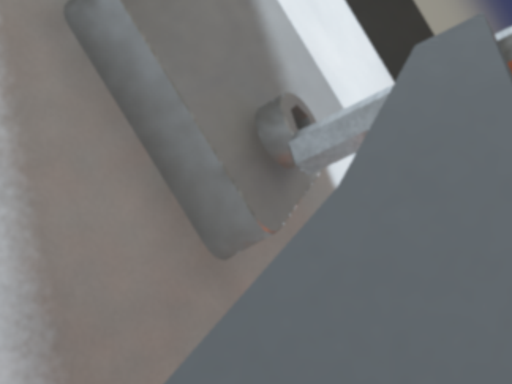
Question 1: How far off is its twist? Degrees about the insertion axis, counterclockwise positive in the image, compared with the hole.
+6

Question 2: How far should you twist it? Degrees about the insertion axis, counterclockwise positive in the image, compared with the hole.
-6

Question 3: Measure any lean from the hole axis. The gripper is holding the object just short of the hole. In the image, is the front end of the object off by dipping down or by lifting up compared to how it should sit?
up

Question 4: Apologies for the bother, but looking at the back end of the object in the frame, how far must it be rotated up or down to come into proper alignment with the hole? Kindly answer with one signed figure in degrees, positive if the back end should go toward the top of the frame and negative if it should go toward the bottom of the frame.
+4°

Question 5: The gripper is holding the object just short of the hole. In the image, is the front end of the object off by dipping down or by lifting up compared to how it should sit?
up

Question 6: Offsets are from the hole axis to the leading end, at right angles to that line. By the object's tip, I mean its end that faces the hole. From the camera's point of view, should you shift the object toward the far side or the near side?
The far side

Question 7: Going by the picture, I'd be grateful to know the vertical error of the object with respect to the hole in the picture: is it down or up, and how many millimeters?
Down, 5 mm

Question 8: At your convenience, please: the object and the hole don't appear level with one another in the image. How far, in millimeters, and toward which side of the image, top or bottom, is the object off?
Toward the bottom, 5 mm

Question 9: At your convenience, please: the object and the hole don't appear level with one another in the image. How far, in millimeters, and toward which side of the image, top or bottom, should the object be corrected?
Toward the top, 5 mm
